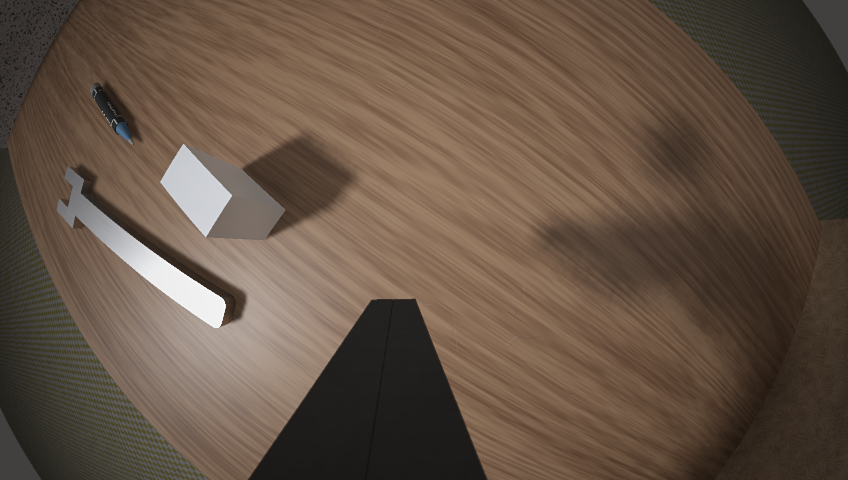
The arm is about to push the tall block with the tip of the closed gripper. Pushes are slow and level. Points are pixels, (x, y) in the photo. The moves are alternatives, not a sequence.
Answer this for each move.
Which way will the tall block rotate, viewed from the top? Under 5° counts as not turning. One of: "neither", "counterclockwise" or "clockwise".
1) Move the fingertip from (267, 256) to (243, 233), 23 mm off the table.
clockwise
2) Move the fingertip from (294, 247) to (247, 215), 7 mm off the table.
clockwise
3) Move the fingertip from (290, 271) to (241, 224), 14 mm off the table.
clockwise
